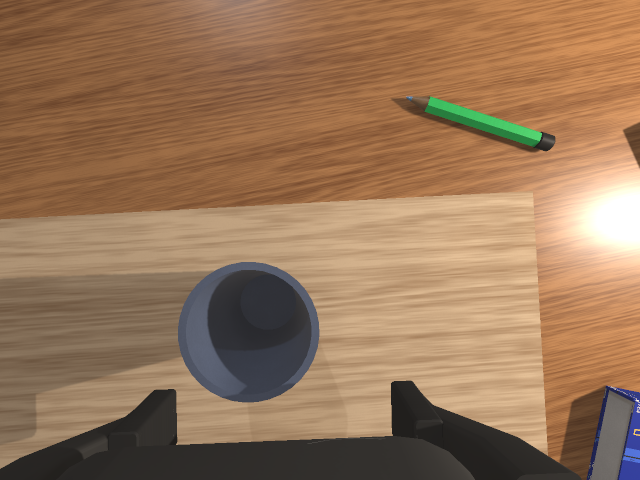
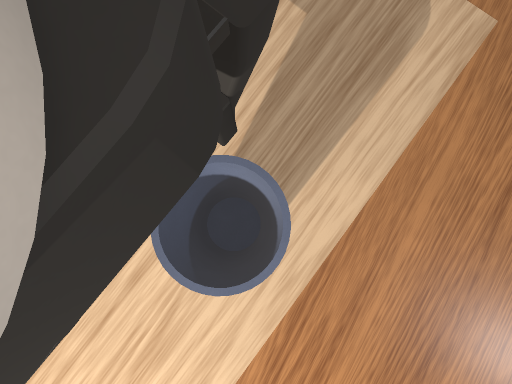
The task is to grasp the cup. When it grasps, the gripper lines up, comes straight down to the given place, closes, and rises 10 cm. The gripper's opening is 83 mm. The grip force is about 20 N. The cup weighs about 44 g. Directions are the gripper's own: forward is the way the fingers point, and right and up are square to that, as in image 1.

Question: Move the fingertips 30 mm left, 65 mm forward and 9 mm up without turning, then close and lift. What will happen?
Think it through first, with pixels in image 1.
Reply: Open fingertips: [164, 346] and [311, 341]
Their height above the table: 34 mm
Way in: a finger hits the cup at [313, 348].
Answer: A finger hits the cup on the way in.

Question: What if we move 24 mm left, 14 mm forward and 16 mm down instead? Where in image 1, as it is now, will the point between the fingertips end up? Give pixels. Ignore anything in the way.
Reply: [232, 434]

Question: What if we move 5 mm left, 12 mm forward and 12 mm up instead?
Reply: [274, 371]

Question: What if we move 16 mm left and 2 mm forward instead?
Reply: [244, 410]

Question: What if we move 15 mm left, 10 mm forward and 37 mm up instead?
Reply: [248, 312]

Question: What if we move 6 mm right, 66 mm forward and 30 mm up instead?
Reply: [300, 305]

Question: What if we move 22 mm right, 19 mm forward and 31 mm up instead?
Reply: [337, 319]
